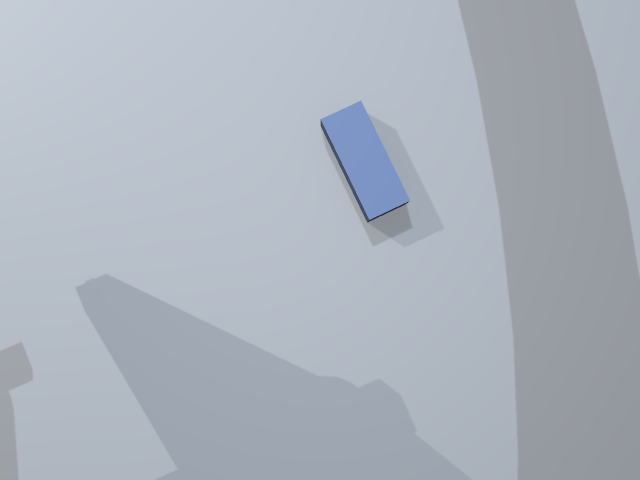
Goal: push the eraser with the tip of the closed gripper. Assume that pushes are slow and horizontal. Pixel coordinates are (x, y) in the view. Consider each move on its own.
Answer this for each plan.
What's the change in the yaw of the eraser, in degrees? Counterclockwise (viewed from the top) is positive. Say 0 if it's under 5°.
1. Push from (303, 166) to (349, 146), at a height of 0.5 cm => -27
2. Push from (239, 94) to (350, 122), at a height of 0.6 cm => -18
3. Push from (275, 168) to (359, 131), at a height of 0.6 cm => -41
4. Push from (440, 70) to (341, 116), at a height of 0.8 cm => 30
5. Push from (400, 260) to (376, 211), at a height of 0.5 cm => 0
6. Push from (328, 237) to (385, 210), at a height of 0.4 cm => 31
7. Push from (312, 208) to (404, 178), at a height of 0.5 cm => 54
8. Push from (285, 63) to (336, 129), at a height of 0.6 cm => 0
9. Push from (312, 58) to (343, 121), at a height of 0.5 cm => 0
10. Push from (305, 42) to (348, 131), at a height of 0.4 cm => 0
